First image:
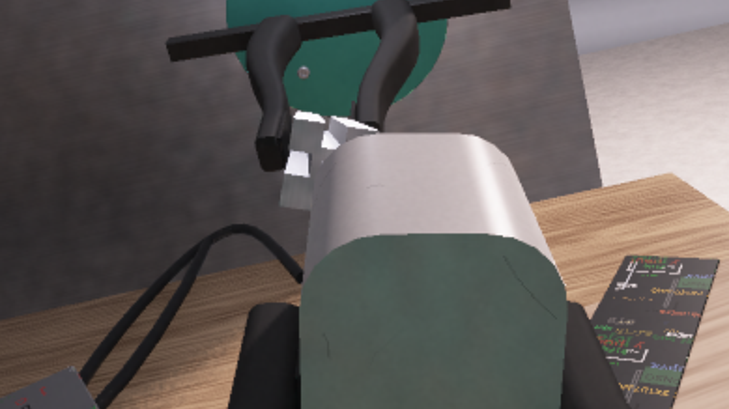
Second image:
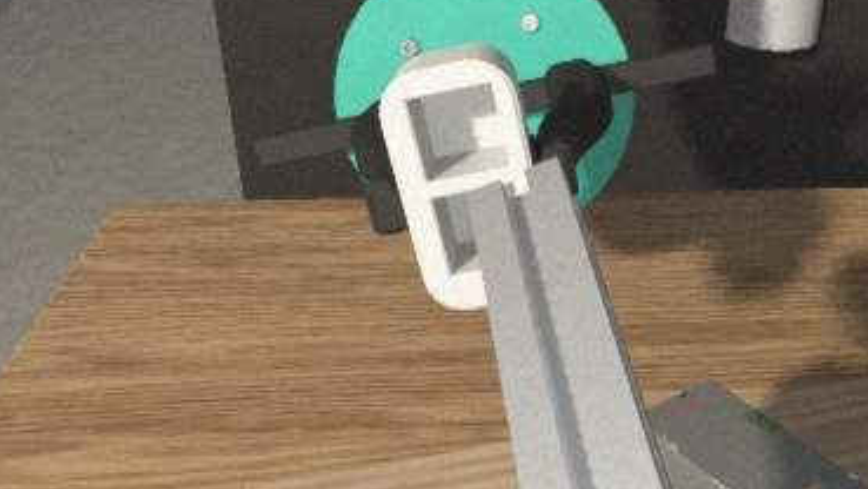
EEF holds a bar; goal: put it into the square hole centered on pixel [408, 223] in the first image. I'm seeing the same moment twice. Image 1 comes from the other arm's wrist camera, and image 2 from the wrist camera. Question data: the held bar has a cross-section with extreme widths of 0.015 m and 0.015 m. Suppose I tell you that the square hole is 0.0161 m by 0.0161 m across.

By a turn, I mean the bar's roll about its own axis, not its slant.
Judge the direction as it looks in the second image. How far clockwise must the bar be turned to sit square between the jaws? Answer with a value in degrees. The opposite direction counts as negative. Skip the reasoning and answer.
18

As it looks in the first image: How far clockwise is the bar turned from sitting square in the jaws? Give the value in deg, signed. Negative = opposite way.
18

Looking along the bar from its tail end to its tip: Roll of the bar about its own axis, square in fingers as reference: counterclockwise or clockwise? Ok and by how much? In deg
Counterclockwise, 18 deg
